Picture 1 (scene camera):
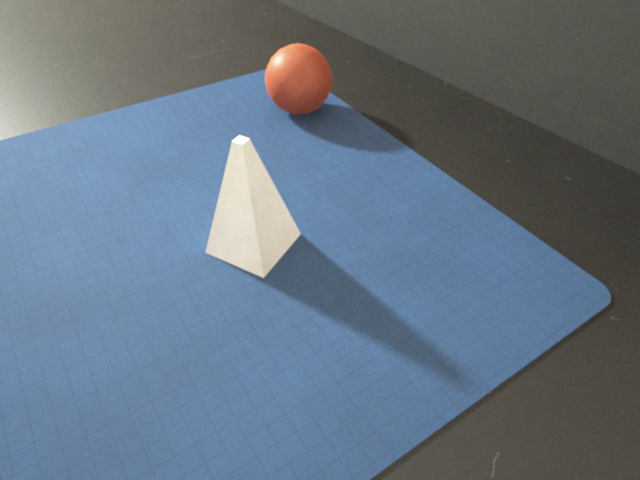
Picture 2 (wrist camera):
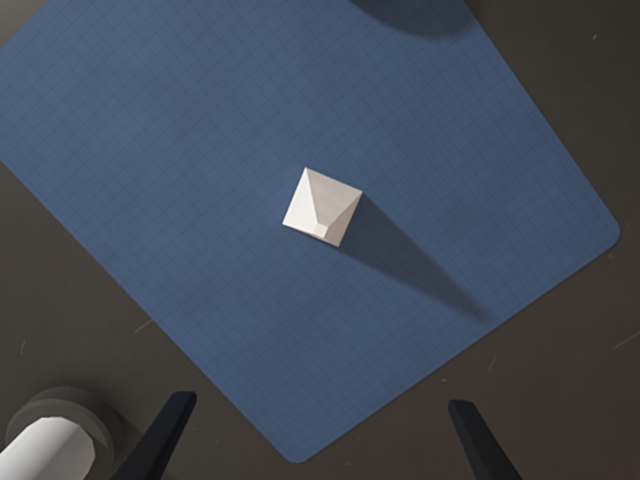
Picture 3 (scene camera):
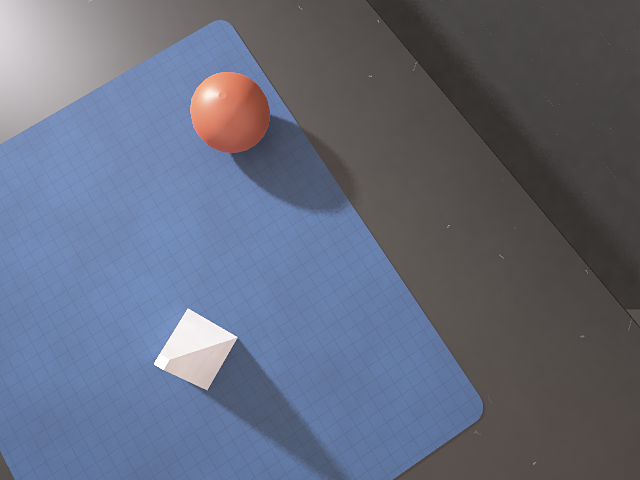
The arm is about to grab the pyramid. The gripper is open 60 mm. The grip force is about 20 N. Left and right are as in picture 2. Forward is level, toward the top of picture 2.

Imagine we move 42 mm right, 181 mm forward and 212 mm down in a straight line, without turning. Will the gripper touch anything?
Yes.
